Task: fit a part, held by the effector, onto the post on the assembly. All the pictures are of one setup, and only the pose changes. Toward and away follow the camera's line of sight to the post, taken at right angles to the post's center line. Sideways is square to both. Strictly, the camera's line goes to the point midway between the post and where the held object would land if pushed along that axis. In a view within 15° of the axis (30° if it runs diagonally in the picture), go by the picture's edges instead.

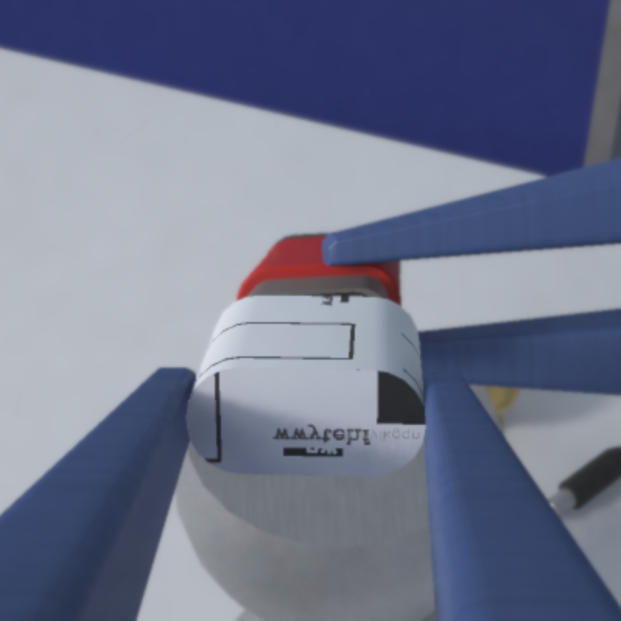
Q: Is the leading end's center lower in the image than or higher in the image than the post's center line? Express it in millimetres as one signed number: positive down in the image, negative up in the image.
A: -0.6

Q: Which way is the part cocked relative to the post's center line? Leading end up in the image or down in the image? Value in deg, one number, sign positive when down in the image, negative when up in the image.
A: -11

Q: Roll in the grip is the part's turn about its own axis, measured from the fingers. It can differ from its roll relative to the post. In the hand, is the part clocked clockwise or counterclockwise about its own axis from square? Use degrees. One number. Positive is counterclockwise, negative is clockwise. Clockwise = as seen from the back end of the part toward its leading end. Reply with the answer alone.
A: 0
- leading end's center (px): (317, 342)
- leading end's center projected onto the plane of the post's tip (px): (325, 316)

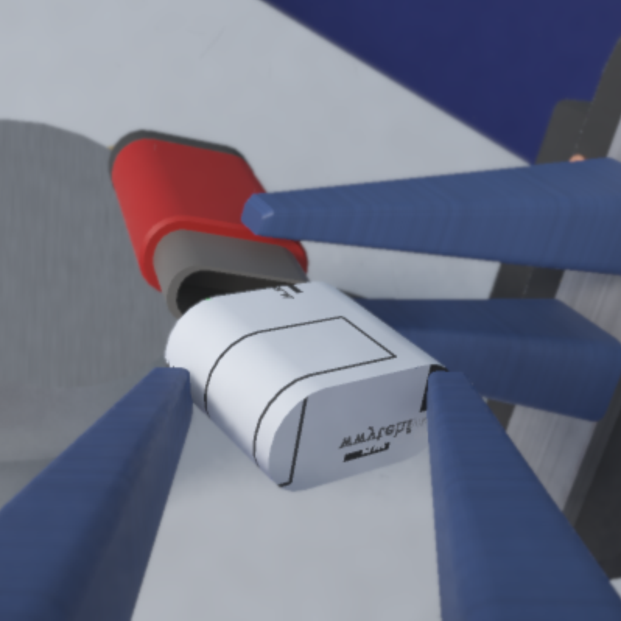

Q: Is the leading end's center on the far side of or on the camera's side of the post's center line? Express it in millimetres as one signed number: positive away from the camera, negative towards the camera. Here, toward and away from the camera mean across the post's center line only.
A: -3.5

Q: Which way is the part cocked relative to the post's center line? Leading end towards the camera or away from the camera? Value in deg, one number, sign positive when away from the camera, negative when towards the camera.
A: -13

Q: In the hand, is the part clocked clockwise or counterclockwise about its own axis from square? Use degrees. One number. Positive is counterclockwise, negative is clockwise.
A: -12
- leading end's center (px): (257, 334)
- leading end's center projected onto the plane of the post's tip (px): (232, 282)

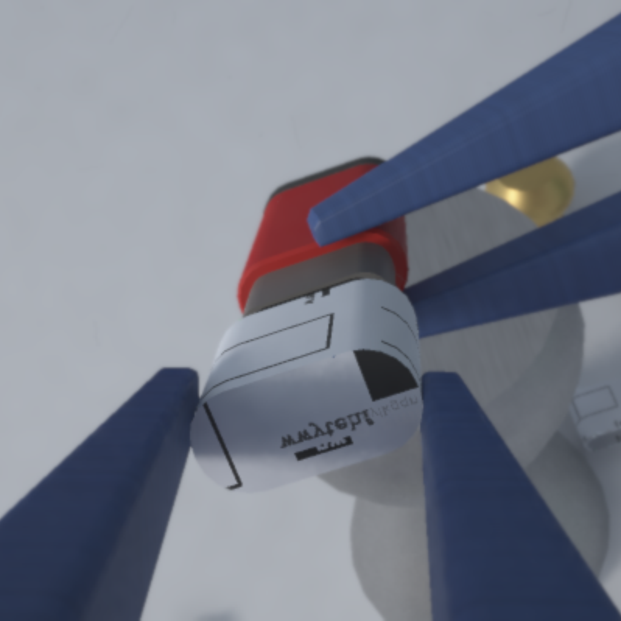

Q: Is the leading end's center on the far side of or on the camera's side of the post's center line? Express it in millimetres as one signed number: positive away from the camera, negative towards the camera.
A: -0.2

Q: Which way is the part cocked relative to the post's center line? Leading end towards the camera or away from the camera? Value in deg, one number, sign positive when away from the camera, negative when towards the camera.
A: 0

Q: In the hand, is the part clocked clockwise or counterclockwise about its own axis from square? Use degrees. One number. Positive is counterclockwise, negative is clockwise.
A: +20
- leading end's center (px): (317, 342)
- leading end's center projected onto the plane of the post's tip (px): (321, 317)

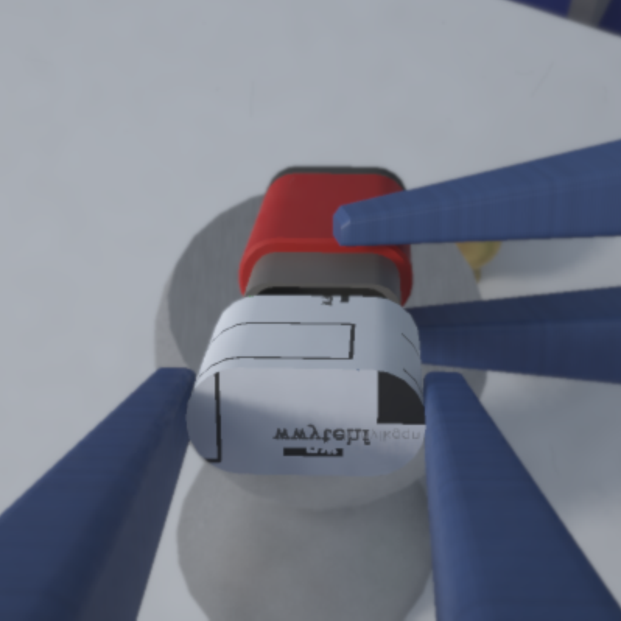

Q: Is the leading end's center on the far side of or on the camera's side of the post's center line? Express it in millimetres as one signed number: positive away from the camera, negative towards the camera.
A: 0.0

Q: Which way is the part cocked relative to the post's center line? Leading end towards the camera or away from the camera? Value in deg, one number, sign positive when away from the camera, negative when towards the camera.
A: 0

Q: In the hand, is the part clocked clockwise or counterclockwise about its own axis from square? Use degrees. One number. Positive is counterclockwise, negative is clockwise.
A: 0
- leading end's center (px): (317, 342)
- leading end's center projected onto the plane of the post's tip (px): (321, 313)

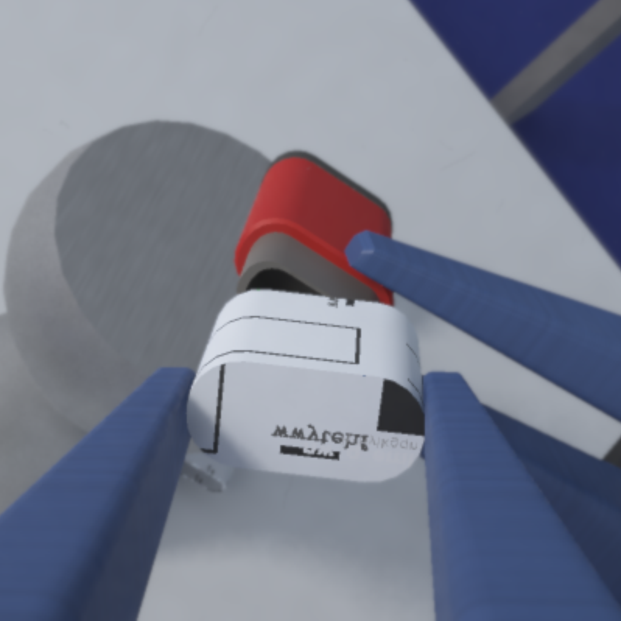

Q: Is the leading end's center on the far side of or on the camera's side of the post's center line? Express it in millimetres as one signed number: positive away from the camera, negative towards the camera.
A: -1.6

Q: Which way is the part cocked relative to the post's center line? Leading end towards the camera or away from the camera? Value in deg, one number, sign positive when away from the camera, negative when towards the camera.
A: 0

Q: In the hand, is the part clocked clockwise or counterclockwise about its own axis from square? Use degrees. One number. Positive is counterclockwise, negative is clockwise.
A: -6
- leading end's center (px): (317, 342)
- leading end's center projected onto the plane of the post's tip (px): (321, 308)

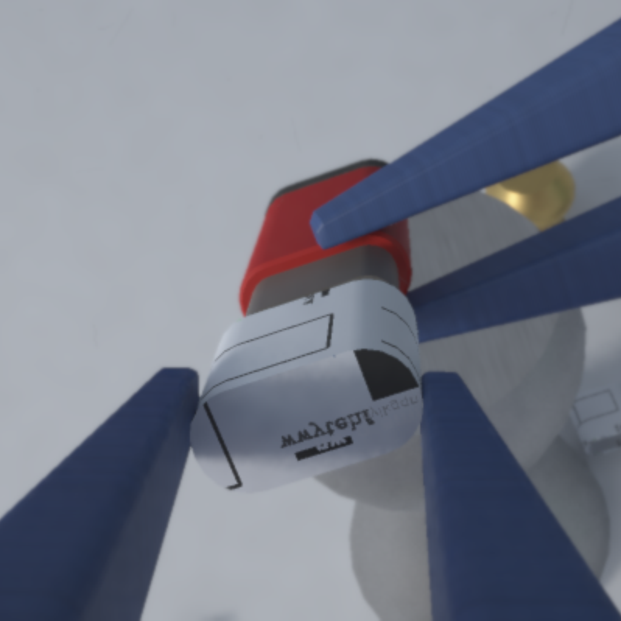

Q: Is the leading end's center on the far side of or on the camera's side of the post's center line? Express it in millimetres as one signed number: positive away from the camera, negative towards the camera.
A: 0.0

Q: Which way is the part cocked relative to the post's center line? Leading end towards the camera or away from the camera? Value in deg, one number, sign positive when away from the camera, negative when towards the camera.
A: 0

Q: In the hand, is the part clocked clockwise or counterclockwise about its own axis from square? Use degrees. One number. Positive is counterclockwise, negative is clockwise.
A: +20
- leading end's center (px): (317, 342)
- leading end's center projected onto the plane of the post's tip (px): (320, 322)

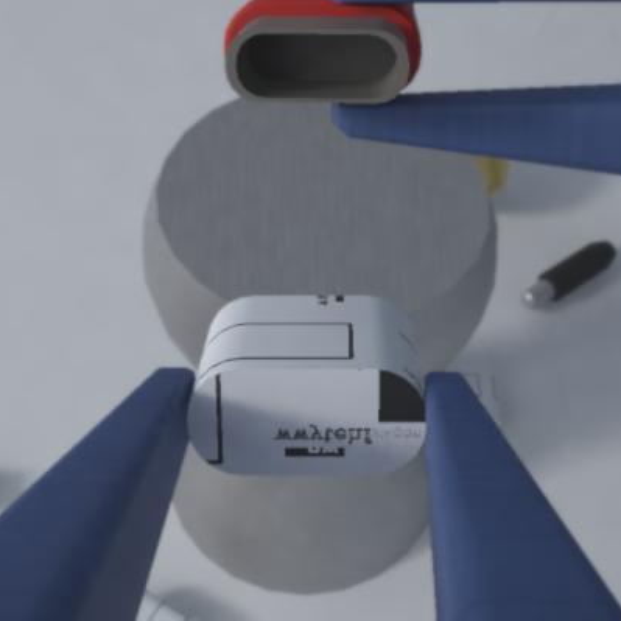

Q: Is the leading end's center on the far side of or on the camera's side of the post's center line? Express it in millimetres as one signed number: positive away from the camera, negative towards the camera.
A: +33.7

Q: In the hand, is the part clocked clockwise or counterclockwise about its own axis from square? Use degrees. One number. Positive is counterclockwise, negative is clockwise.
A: 0
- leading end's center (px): (311, 342)
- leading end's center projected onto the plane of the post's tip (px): (312, 339)

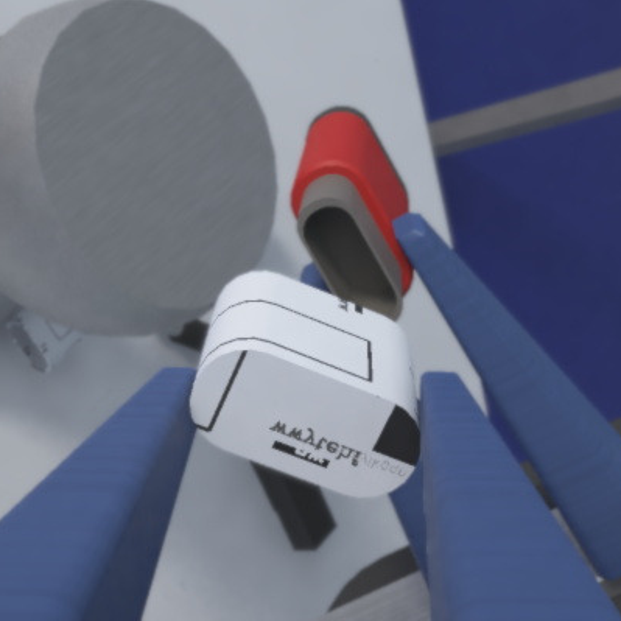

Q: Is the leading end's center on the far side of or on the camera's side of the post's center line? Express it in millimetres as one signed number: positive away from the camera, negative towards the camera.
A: +3.1

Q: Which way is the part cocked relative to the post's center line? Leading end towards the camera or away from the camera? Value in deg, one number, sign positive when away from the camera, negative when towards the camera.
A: -3

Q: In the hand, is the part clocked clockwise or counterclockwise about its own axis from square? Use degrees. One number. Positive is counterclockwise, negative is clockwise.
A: -23
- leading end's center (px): (312, 336)
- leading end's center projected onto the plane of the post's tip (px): (320, 283)
